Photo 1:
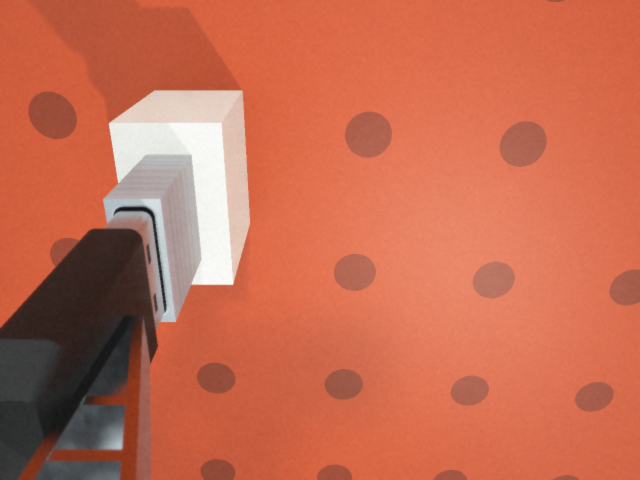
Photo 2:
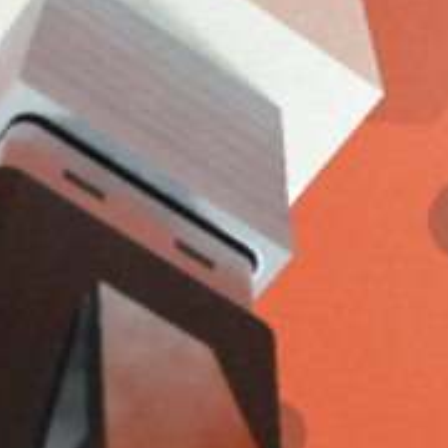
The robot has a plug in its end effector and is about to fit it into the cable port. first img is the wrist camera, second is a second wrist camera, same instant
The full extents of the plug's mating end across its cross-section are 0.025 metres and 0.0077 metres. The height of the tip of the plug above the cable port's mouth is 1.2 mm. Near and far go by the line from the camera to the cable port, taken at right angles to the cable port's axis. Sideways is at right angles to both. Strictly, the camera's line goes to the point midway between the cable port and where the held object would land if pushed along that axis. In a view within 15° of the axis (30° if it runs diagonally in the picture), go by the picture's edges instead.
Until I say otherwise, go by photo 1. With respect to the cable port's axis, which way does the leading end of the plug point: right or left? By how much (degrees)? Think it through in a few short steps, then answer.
Leading end at (140, 267)
50 mm back along its center line: (27, 448)
If it were straight, that would be at (29, 448)
The difference has a component of 1.7 px left
At about 8.11 px/mm, that's 1.7 / 8.11 = 0.2 mm
Its tail end leans asin(0.2 / 50) = 0° that way
Answer: 0°
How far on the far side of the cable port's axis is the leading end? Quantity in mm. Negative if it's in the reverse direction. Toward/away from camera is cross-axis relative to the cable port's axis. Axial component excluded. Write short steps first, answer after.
Photo 1: leading end at (140, 267), cable port at (141, 263)
Photo 2: leading end at (118, 223), cable port at (121, 216)
Let g be the gap along the axis, d the offset away from photo 1's camera, and s the offset to the right in photo 1
s ≈ 0.2 mm
In photo 1 it looks 0.7 mm out along the axis: 0.53 g + 0.85 d = 0.7
In photo 2 it looks 0.6 mm out along the axis: 0.49 g - 0.76 d + 0.42 s = 0.6
Solving: g = 1.2 mm, d = 0.1 mm
Answer: 0.1
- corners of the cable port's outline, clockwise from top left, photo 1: (112, 206), (153, 206), (167, 315), (130, 315)
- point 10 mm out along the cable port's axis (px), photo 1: (126, 287)
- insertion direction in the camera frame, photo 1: [0.00, -0.42, 0.91]
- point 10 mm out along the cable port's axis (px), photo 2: (112, 278)
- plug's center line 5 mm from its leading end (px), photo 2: (113, 253)
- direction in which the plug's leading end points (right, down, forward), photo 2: [-0.02, -0.38, 0.92]
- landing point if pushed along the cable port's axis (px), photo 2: (119, 216)
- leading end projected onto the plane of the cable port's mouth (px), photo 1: (141, 264)
